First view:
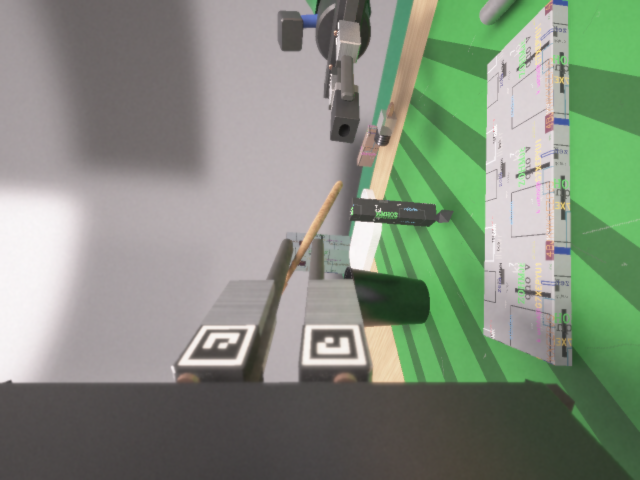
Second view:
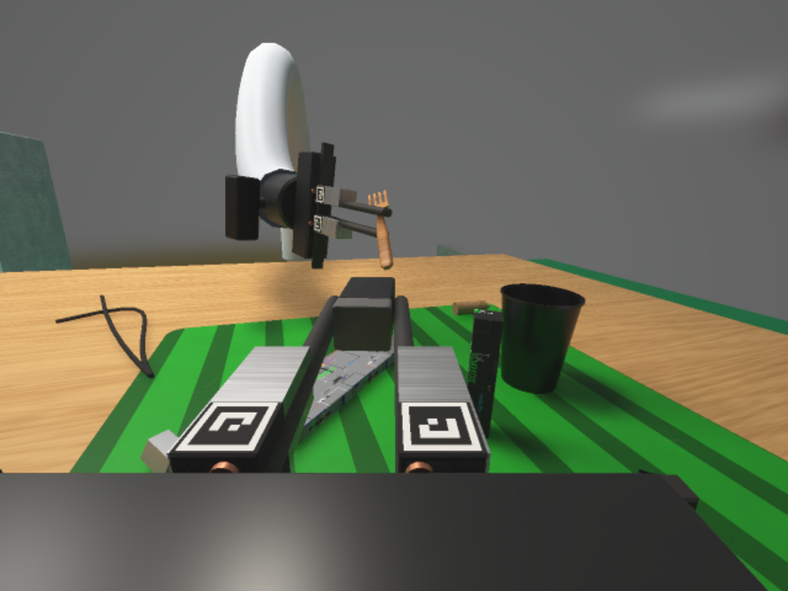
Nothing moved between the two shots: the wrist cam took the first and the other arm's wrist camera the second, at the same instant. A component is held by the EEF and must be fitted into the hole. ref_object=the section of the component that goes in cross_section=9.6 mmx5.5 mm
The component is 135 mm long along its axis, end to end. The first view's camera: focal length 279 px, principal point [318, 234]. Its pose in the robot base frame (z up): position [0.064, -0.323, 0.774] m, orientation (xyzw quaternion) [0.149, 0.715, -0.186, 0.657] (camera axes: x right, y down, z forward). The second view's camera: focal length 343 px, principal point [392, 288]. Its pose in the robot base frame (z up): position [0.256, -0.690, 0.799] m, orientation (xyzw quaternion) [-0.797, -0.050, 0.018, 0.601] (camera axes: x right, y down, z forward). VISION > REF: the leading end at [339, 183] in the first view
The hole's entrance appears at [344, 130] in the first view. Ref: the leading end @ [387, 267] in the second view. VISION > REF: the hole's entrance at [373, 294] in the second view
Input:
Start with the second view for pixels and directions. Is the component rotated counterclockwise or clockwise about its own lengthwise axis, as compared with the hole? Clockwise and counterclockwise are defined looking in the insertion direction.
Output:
Clockwise
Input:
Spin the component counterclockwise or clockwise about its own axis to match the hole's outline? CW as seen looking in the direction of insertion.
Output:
Counterclockwise
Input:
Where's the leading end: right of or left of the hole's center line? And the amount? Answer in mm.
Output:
Right, 3.7 mm
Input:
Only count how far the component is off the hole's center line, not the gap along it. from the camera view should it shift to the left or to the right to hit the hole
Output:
to the left
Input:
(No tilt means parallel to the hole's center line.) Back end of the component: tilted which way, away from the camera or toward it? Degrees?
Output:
Toward the camera, 18°
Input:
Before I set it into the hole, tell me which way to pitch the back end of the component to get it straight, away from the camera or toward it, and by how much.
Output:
Away from the camera by 18°
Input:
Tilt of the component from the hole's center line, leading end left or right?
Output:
Right
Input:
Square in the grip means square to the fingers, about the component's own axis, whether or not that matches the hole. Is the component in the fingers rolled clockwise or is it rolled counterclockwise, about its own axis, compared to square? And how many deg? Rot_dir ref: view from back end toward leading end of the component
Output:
Clockwise, 27 degrees
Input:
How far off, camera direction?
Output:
3.6 mm too close to the camera.
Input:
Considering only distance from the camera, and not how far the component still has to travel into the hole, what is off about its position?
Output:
It is too close to the camera
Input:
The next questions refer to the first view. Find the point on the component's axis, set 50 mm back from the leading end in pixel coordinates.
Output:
[314, 228]
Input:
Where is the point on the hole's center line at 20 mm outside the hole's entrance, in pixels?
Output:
[344, 147]
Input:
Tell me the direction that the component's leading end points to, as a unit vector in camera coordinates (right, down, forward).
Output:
[0.37, -0.69, 0.62]
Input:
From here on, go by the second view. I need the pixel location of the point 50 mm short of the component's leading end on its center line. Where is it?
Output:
[382, 233]
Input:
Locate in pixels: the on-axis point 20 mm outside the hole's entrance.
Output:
[376, 284]
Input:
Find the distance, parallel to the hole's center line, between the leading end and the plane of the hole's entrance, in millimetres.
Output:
54.2 mm
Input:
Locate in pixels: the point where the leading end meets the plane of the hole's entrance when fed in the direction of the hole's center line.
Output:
[381, 291]
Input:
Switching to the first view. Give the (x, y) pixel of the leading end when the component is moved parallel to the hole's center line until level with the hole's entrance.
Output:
[340, 134]
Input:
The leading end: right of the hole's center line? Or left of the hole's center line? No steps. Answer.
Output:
Left
